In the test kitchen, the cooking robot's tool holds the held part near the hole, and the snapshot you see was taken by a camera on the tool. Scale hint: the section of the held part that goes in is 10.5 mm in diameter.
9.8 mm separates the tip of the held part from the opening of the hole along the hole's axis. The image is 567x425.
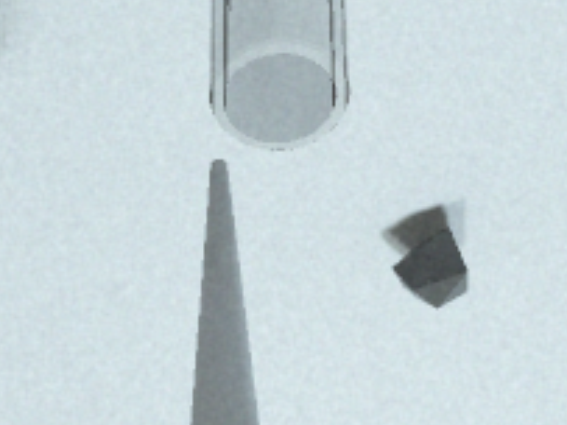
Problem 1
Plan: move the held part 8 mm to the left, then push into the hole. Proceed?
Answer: No. That move goes the wrong way. Move the held part 8 mm to the right. Then push it straight in.

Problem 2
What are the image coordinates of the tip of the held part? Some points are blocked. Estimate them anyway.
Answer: (219, 165)

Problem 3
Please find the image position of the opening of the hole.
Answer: (279, 101)

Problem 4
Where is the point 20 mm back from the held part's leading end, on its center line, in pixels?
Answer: (222, 314)

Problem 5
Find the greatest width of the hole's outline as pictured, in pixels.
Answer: 112

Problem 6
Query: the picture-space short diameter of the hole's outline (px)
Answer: 89

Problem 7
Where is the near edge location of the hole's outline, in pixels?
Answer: (281, 53)

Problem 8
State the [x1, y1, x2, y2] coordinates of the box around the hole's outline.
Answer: [223, 53, 335, 143]

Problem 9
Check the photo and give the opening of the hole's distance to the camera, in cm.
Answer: 11.7 cm

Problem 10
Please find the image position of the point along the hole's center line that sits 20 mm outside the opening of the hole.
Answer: (281, 240)

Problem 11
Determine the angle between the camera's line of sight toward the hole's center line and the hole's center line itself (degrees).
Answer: 46

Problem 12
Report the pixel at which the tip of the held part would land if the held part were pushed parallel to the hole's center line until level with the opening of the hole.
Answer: (219, 98)

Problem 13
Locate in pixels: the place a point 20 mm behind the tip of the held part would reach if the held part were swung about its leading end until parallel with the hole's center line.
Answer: (218, 311)

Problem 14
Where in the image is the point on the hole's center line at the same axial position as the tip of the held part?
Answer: (280, 167)

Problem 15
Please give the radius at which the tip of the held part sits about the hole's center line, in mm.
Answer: 8
